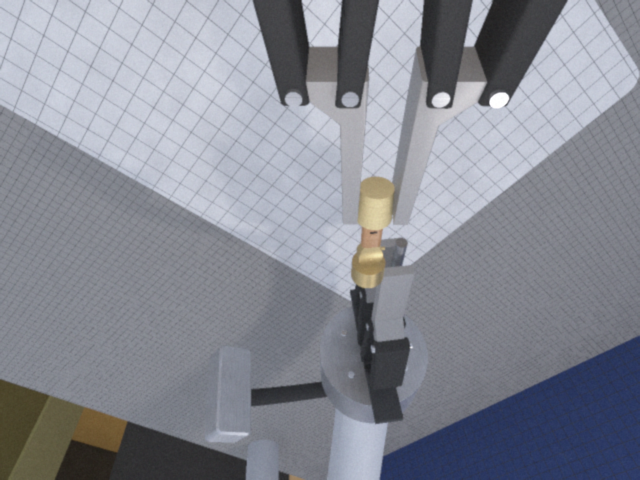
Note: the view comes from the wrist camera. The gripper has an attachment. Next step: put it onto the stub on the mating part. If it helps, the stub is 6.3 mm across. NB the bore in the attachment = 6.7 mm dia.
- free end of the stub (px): [401, 242]
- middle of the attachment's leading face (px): [367, 275]
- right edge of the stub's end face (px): [407, 243]
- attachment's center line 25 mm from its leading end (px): [371, 239]
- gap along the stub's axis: 6.0 mm
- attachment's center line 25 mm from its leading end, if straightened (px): [371, 242]
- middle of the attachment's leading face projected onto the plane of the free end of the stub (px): [366, 282]

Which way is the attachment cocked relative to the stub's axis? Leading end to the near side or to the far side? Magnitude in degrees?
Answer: near side, 4 deg

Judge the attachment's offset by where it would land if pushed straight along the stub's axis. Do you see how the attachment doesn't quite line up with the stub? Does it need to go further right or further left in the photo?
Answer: It needs to go further right.

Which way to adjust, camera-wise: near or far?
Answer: Far.
